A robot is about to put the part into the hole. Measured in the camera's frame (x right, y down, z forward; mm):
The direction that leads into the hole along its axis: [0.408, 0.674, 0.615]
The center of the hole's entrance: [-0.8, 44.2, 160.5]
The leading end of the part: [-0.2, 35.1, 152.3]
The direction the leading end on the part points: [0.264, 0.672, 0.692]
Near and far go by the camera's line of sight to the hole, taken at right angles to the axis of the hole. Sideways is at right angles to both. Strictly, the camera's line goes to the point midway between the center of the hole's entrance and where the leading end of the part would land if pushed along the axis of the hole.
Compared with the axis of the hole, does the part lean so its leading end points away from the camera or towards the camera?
Away

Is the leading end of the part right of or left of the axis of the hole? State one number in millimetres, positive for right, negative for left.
4.8

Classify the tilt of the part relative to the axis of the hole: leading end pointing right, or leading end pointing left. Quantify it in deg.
6 degrees left
